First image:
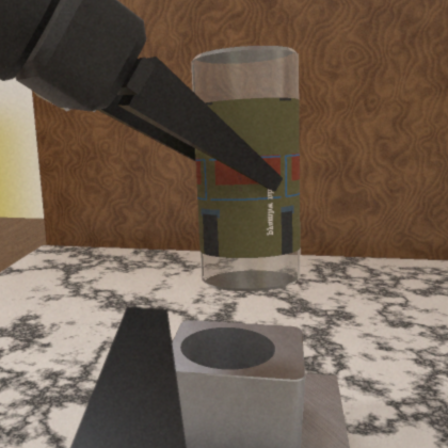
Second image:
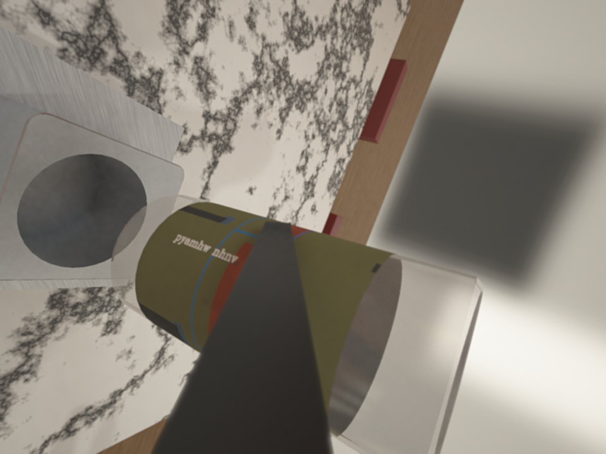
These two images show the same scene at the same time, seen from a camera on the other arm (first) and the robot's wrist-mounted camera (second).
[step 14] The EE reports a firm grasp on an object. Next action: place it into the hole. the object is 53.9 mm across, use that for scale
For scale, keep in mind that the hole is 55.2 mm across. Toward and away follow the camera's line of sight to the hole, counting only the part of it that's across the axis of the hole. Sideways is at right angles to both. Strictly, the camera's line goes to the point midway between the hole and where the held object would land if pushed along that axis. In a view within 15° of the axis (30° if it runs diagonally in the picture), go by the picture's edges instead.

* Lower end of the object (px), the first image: (250, 280)
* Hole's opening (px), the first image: (227, 346)
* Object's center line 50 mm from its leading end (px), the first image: (247, 188)
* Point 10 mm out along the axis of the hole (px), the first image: (227, 331)
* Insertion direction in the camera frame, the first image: [0.01, 0.95, 0.32]
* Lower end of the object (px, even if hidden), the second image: (171, 254)
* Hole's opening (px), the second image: (92, 213)
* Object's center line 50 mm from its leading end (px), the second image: (258, 292)
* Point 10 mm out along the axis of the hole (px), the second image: (104, 220)
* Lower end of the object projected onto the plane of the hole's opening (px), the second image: (115, 222)
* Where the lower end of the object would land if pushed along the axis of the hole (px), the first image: (248, 350)
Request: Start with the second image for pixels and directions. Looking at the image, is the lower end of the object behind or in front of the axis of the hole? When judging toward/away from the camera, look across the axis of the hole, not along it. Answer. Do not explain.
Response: Behind
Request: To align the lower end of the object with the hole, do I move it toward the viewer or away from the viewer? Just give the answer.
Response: Toward
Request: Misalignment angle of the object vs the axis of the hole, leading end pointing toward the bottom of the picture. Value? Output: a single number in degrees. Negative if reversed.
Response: 4
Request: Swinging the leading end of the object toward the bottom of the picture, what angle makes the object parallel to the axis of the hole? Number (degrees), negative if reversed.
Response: -4
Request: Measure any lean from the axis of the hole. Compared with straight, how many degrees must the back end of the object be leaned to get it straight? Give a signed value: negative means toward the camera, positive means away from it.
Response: +5°
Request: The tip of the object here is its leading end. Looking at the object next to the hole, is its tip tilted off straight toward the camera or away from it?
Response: Its tip is tilted off away from the camera.
